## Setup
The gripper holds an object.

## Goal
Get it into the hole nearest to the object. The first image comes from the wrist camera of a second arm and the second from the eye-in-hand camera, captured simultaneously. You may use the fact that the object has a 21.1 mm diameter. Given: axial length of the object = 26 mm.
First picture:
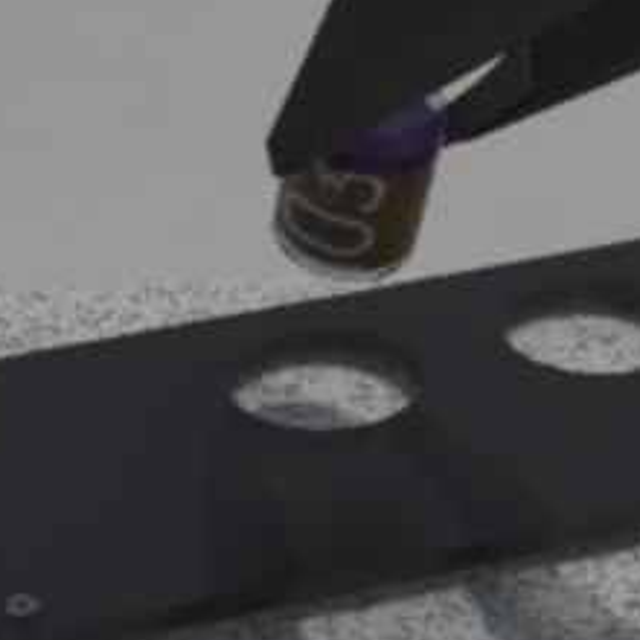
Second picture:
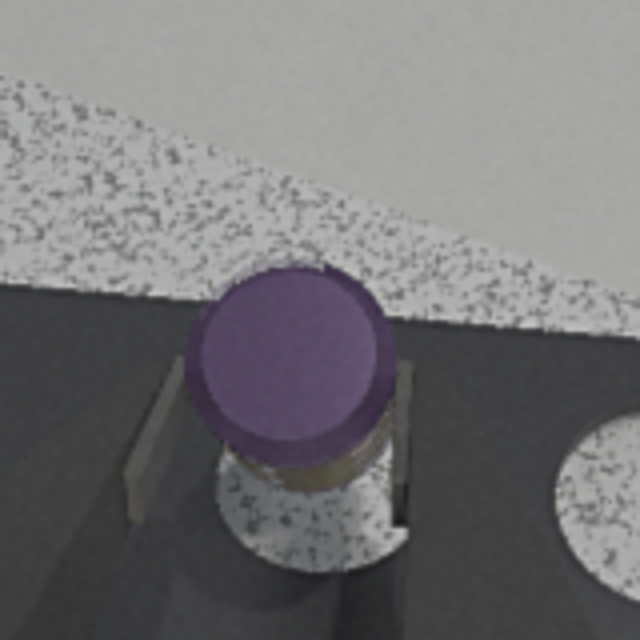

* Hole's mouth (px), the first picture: (324, 376)
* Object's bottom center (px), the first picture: (341, 240)
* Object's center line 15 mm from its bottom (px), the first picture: (360, 159)
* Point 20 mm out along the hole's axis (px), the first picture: (324, 259)
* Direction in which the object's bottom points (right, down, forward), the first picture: [-0.09, 0.55, 0.83]
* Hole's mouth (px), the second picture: (327, 465)
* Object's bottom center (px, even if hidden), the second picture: (309, 406)
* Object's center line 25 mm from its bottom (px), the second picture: (290, 357)
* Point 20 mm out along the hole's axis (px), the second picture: (312, 390)
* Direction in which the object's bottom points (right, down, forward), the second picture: [-0.02, 0.20, 0.98]
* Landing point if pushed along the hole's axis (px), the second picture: (328, 499)
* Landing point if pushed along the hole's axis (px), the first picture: (340, 391)
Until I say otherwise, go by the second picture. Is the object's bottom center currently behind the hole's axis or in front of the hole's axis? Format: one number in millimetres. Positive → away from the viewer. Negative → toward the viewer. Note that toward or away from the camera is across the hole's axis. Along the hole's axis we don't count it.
-5.0
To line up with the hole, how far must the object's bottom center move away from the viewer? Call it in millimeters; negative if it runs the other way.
+5.0
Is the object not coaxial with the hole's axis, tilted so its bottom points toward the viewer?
No
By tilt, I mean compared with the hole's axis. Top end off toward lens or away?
toward
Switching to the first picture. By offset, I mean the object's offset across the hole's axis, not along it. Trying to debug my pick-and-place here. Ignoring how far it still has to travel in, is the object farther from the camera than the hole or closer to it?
Closer
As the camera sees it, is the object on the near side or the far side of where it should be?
the near side
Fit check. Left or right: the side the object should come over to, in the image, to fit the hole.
Left
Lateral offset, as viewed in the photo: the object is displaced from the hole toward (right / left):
Right
